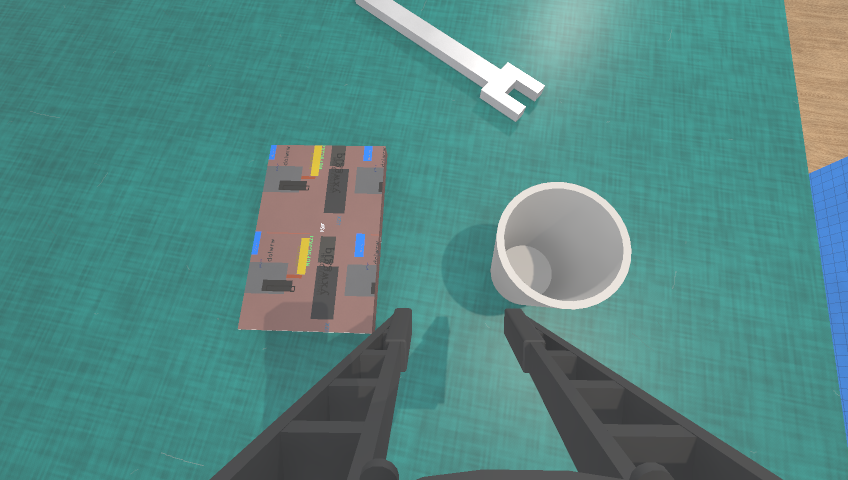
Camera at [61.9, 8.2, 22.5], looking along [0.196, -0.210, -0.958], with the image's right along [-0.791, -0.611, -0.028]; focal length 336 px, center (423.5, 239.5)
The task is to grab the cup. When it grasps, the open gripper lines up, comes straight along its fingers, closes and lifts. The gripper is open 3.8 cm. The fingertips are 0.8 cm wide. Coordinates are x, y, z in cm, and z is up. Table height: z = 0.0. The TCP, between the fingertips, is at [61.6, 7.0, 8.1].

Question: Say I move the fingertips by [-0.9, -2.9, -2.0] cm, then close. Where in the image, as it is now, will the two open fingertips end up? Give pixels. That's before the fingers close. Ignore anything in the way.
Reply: [465, 285] and [544, 285]

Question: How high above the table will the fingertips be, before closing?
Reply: 6.1 cm

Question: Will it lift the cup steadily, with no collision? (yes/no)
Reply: no
